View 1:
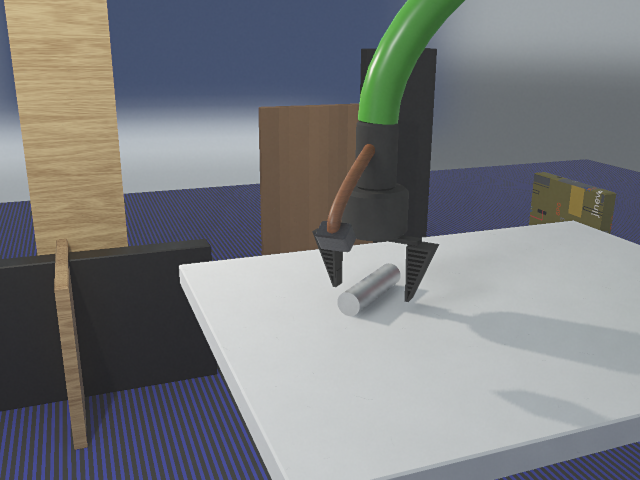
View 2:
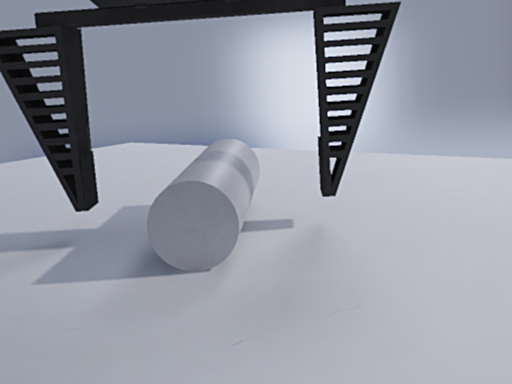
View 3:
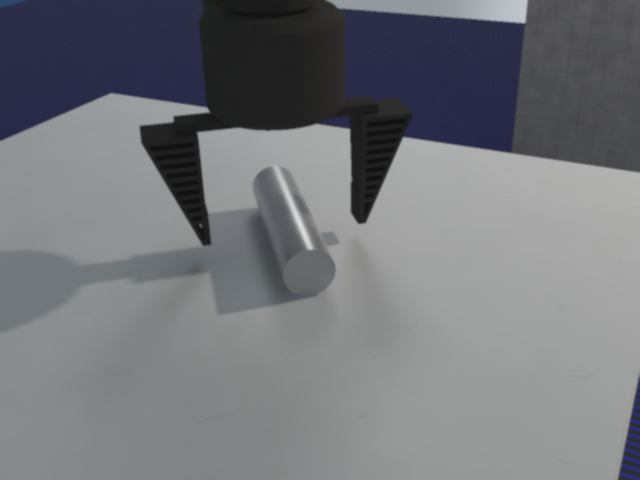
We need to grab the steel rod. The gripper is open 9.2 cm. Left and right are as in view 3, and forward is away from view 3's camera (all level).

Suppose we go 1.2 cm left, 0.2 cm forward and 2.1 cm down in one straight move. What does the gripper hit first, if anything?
The table
